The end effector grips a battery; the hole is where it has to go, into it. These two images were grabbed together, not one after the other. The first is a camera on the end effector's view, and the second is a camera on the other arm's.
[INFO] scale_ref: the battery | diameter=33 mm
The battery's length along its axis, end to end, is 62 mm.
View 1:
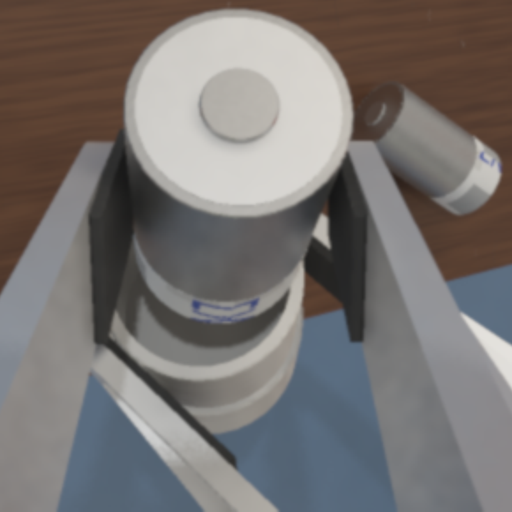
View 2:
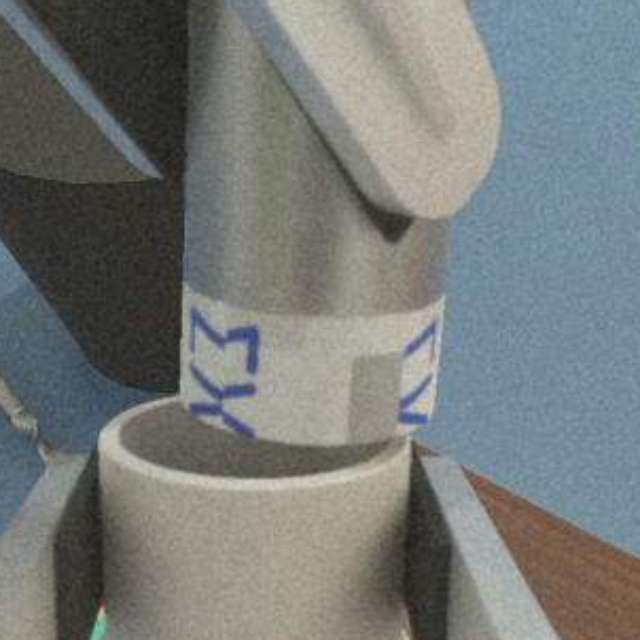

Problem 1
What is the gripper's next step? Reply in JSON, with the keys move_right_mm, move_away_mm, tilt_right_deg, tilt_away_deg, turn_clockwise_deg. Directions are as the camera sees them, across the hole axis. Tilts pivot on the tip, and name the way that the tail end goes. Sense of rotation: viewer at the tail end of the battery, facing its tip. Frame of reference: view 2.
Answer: {"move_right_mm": -6.7, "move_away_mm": -1.4, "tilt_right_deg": -2, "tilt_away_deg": 3, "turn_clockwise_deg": 0}
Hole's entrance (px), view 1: (201, 275)
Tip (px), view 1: (219, 239)
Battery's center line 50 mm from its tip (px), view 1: (234, 137)
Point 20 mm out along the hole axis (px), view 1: (197, 242)
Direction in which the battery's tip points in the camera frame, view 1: [-0.07, 0.44, 0.89]
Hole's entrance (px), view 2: (254, 432)
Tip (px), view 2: (306, 400)
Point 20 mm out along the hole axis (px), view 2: (255, 281)
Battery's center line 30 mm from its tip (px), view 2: (320, 171)
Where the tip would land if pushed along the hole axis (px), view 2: (305, 429)
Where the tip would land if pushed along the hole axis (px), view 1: (219, 246)

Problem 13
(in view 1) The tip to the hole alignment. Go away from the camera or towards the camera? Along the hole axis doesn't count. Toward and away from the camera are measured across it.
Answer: Towards

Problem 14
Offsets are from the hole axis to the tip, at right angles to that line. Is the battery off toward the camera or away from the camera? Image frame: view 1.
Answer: away from the camera
